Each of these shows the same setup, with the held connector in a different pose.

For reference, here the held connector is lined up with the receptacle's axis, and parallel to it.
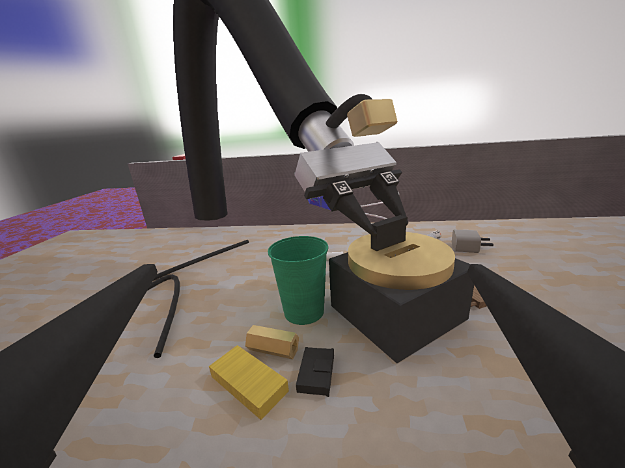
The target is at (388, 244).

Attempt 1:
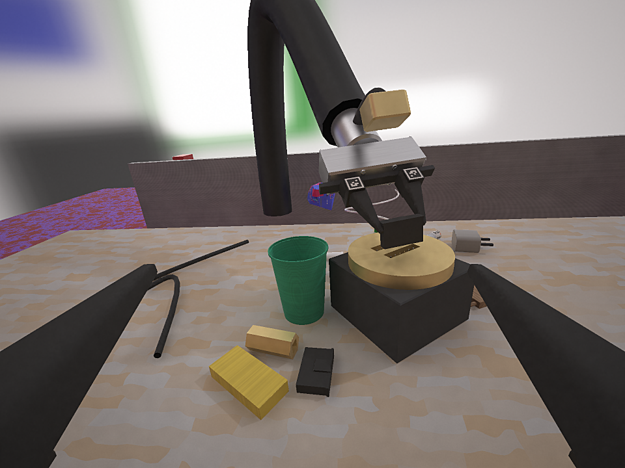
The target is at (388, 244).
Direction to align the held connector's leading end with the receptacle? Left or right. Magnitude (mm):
left, 12.6 mm
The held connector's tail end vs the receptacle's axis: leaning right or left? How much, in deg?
left, 4 degrees
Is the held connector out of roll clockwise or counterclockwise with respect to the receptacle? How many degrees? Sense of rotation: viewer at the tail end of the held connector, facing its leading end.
clockwise, 19 degrees
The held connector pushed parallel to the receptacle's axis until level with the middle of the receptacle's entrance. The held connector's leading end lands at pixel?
(401, 250)
